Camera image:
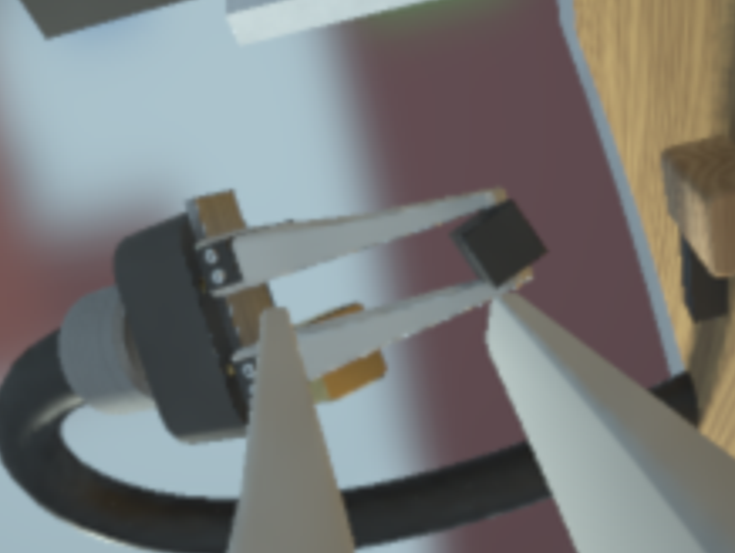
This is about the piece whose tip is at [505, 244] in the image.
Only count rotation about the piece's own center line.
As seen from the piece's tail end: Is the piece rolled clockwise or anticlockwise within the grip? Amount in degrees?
15 deg clockwise
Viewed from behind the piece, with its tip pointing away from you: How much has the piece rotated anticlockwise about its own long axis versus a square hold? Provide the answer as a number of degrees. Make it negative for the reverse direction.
-15
